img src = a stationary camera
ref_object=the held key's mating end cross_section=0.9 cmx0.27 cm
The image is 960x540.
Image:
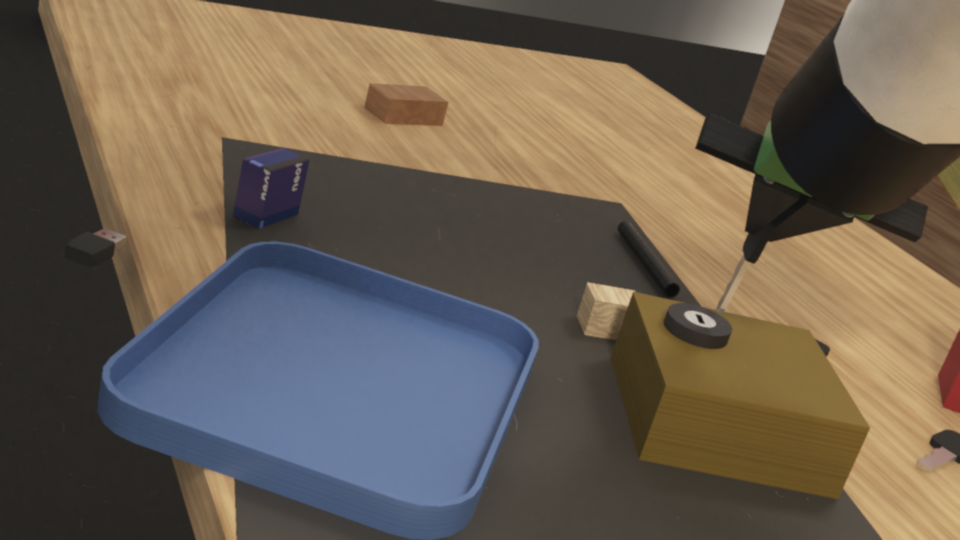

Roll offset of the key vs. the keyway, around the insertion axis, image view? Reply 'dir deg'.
cw 10
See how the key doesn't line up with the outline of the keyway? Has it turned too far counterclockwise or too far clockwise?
clockwise
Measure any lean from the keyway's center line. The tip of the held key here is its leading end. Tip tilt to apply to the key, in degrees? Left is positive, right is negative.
-7°
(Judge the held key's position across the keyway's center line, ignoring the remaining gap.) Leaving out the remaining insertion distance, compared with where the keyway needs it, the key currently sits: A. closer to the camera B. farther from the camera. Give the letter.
A
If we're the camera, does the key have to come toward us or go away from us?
away from us
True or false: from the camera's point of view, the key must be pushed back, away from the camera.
True
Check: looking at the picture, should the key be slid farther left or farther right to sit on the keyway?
Farther left
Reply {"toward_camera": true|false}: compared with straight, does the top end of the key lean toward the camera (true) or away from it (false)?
{"toward_camera": false}
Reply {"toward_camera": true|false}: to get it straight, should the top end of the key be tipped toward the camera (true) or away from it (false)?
{"toward_camera": true}
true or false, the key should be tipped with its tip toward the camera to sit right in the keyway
false
